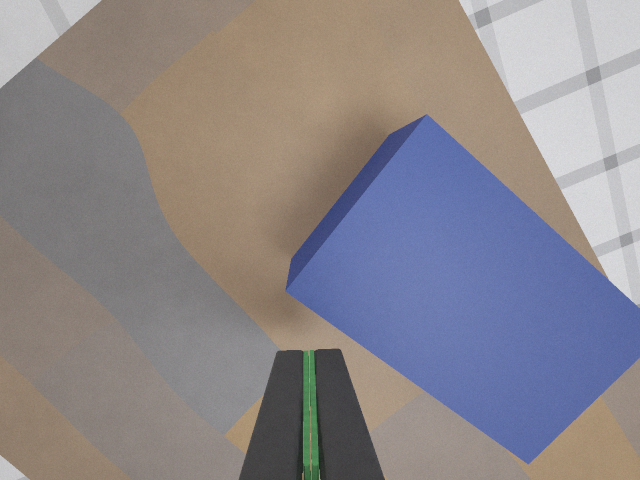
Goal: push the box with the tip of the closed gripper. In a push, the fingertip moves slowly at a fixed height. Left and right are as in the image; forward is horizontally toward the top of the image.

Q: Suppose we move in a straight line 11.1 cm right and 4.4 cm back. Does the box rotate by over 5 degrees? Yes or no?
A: Yes
